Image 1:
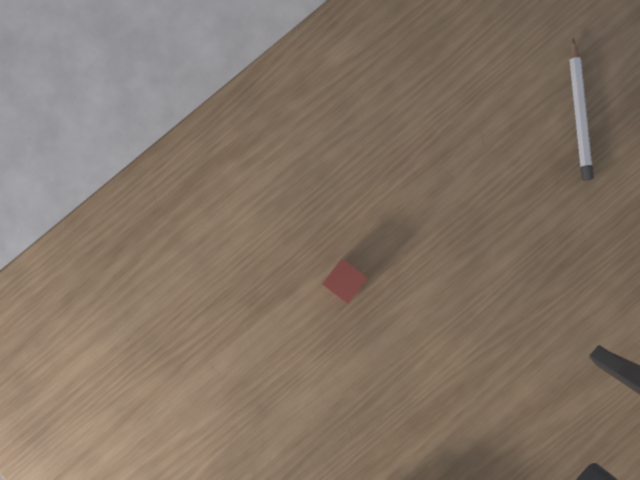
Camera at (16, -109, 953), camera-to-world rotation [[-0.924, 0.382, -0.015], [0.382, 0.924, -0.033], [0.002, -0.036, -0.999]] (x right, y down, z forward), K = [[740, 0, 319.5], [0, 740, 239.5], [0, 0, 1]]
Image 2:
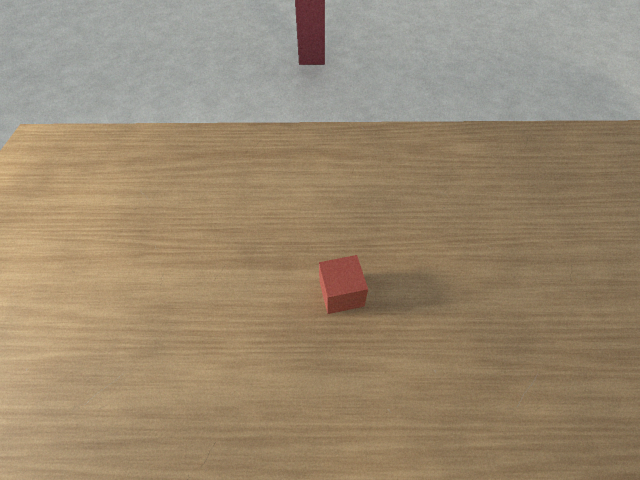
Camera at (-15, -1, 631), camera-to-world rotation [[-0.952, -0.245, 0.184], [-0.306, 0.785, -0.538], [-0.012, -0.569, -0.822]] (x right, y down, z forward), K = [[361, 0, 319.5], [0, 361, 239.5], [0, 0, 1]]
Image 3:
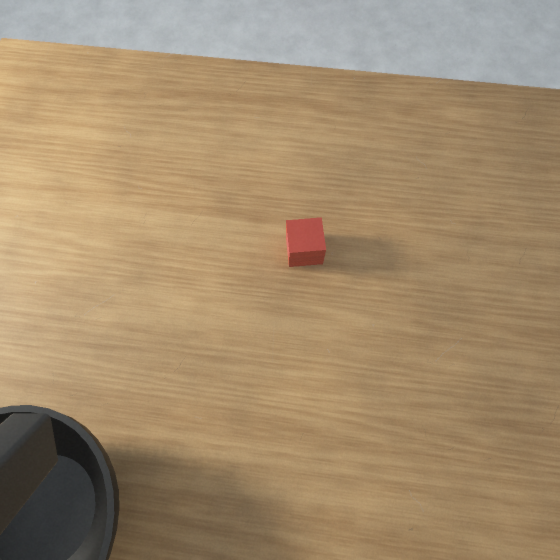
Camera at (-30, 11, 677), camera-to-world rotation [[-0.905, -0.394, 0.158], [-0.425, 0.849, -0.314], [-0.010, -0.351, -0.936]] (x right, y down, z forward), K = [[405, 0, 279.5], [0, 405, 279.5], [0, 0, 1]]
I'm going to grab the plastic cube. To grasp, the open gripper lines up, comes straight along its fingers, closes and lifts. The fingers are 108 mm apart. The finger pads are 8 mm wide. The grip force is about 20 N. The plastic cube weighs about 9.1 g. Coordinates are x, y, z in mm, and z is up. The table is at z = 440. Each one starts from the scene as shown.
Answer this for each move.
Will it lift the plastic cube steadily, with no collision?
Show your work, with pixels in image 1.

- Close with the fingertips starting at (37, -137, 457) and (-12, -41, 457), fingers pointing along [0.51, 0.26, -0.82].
Open fingertips: (275, 239) and (397, 344)
Their height above the table: 17 mm
Way in: clear.
The fingers overlap it by 9 mm from their tips.
Width at the pads: 21 mm
Once gripped, the pads press on it head-on.
Weight: about 9.1 g
Center of mass: (344, 280)
The pads can hold that.
Answer: Yes.

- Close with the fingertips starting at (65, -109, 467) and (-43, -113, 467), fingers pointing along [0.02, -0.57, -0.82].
Open fingertips: (250, 295) and (399, 227)
Their height above the table: 27 mm
Way in: clear.
Between the pads: nothing. They close 6 mm to the side of it.
Answer: No.
